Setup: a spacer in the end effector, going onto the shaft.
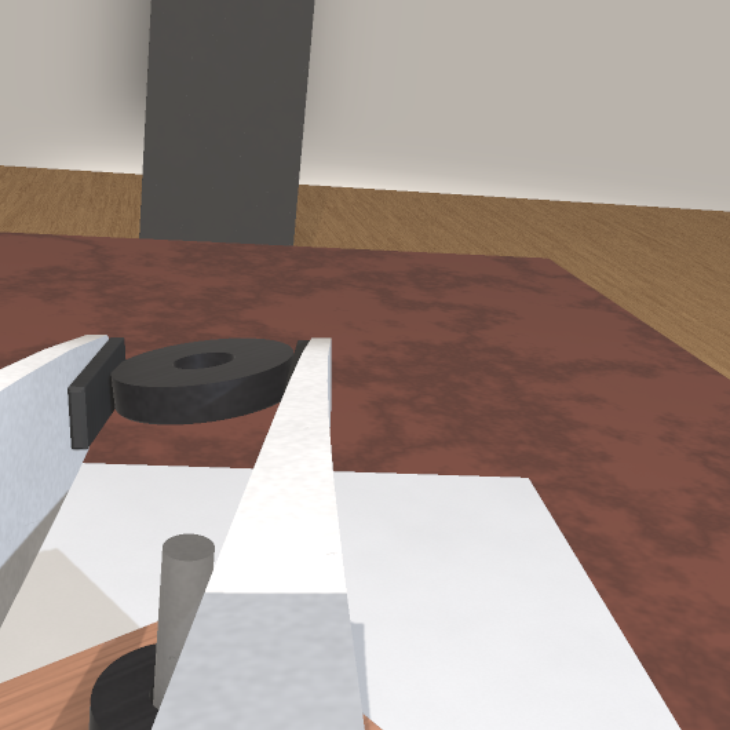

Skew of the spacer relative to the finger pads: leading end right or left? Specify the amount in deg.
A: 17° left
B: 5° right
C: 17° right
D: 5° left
B
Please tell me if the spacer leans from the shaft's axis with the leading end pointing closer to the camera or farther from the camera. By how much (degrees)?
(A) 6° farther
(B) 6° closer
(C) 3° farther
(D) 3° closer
B
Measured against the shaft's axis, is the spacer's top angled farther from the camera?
yes
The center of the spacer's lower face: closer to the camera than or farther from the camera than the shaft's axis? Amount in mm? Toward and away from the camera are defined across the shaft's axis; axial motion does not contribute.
3.1 mm farther
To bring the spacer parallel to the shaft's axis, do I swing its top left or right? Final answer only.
right
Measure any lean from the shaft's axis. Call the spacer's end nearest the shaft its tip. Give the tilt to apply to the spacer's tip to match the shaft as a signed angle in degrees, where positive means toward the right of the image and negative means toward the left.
-10°
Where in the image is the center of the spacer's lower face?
x=207, y=396
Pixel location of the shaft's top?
x=188, y=547
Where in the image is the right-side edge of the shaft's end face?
x=214, y=547
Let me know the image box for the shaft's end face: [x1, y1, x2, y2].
[162, 533, 214, 561]
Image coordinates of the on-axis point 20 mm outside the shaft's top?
x=198, y=404
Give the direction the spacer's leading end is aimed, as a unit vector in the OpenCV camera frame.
[0.08, 0.99, 0.14]
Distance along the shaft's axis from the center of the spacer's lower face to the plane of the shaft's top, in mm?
19.9 mm
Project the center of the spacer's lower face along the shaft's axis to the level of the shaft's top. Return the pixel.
x=197, y=534
